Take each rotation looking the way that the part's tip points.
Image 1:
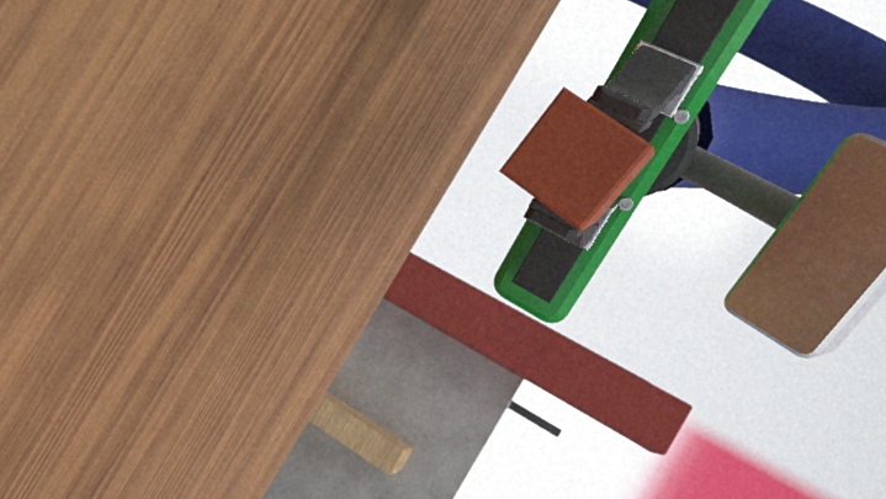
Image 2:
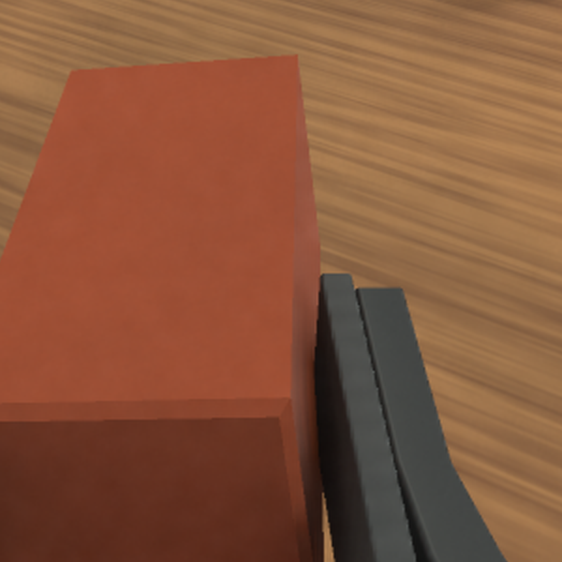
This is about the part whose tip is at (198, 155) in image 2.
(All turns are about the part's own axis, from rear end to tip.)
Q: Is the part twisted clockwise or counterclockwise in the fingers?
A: counterclockwise
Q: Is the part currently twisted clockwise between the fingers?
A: no
